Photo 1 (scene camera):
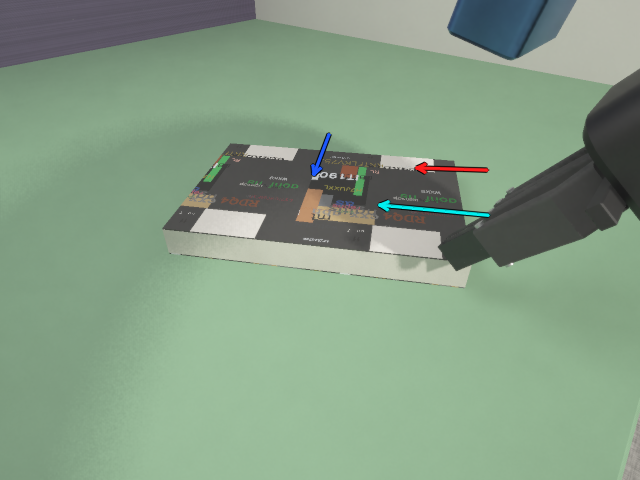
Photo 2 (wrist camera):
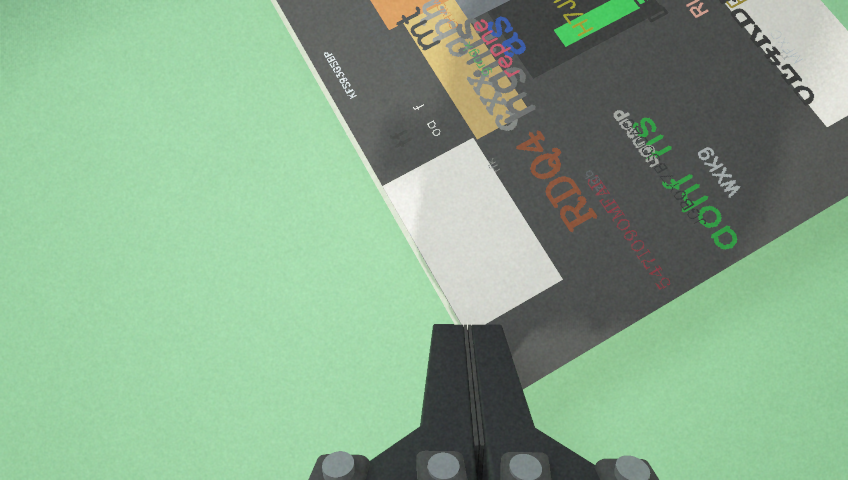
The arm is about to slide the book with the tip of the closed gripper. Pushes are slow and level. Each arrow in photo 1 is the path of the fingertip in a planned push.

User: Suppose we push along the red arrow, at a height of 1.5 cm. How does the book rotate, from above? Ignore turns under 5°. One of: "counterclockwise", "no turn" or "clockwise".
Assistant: counterclockwise
